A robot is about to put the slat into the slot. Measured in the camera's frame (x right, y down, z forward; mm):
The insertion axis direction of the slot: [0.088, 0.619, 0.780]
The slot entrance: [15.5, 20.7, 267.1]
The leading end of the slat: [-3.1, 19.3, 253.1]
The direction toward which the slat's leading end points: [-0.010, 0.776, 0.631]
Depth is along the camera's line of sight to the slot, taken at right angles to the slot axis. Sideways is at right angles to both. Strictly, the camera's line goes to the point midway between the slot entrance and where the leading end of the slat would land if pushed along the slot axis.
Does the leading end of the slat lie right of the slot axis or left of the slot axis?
left

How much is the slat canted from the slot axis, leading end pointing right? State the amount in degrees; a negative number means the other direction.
-7

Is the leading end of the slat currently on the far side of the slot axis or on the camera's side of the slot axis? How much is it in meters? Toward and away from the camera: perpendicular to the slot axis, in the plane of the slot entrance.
0.006 m to the camera's side

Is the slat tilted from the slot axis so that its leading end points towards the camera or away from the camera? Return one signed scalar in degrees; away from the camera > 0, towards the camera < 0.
-12
